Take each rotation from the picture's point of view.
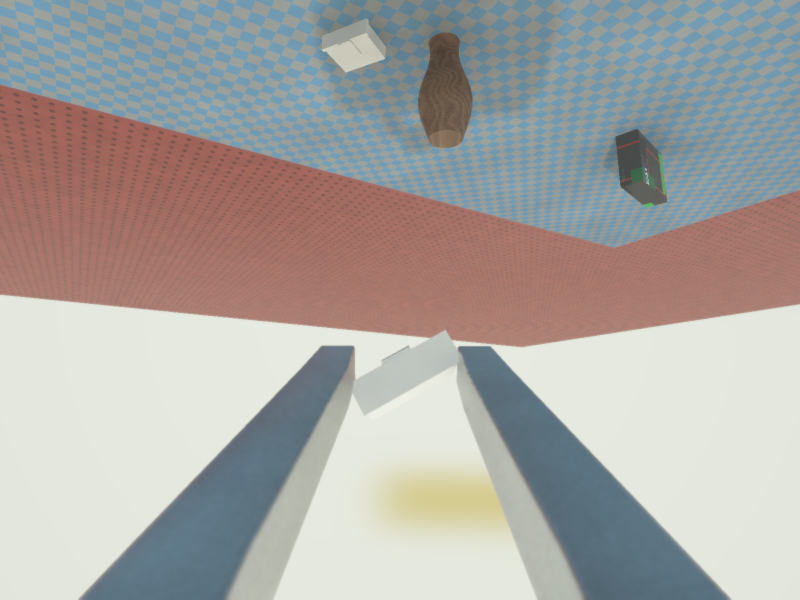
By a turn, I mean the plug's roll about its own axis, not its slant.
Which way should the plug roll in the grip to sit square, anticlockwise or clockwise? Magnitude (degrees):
Clockwise, 29.6°
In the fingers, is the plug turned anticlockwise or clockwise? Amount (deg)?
Anticlockwise, 29.6°
